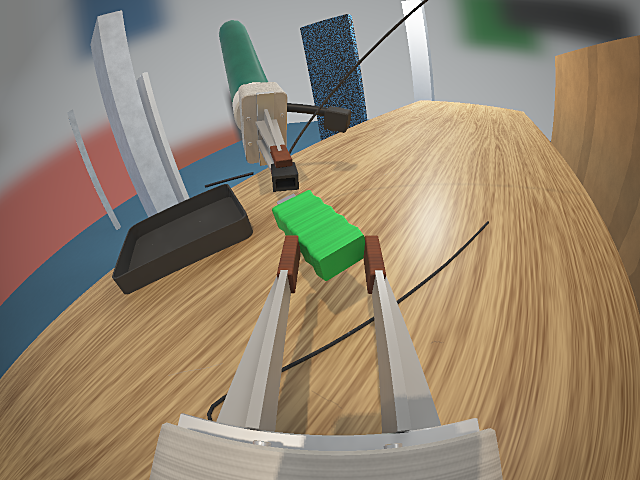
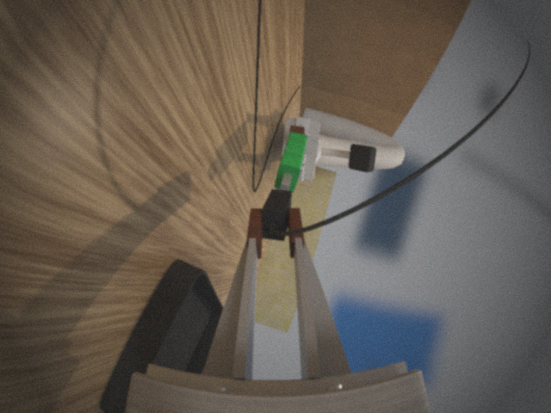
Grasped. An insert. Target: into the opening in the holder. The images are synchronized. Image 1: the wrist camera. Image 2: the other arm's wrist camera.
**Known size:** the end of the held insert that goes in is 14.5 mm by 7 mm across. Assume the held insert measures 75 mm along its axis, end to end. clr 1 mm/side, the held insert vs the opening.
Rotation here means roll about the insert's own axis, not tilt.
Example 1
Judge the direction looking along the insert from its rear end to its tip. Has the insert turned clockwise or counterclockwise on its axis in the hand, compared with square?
Counterclockwise
